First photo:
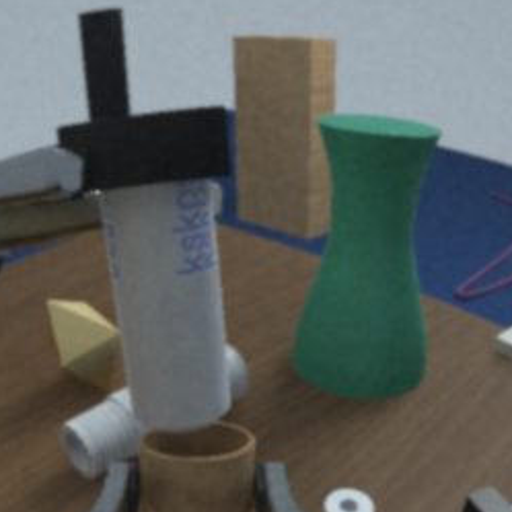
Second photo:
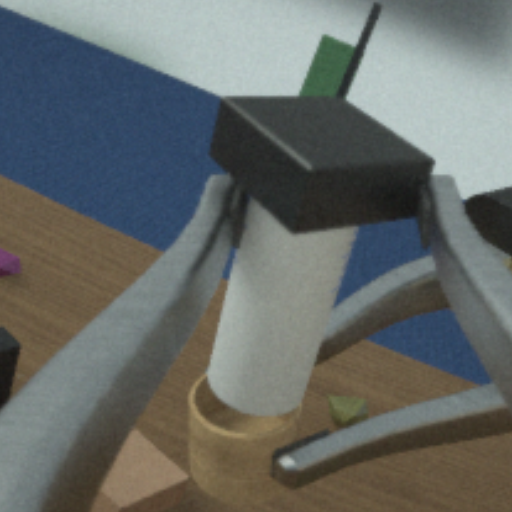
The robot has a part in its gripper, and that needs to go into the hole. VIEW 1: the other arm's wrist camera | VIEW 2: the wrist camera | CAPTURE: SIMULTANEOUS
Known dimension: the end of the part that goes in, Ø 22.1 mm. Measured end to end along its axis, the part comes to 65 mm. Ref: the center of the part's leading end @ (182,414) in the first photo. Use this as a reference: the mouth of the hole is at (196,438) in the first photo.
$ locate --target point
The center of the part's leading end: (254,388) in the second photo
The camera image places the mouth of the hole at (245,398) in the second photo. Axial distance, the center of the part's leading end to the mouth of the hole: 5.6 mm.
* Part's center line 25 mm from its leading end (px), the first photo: (169,307)
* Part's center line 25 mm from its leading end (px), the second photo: (278,301)
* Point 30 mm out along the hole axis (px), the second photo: (251,293)
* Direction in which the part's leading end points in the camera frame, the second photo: [-0.26, 0.88, 0.40]
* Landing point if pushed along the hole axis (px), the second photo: (253,406)
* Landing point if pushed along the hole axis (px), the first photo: (182,438)
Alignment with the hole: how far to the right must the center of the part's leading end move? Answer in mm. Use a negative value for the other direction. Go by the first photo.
3.2
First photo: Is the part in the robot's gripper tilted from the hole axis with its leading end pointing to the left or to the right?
Right
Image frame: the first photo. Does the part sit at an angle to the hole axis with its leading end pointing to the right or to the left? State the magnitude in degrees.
Right, 6°
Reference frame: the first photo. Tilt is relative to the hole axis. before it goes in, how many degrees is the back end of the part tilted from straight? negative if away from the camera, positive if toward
+7°
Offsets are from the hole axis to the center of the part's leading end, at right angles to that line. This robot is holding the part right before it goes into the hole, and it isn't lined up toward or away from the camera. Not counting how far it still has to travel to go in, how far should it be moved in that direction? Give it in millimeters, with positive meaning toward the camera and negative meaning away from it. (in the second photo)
-2.6 mm
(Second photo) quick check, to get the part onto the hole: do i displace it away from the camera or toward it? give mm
away from the camera, 2.6 mm
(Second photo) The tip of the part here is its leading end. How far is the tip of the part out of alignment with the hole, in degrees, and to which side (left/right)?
9 degrees, left
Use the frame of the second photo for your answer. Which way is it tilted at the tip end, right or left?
left
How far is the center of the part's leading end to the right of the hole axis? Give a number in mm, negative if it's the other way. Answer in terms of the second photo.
1.9
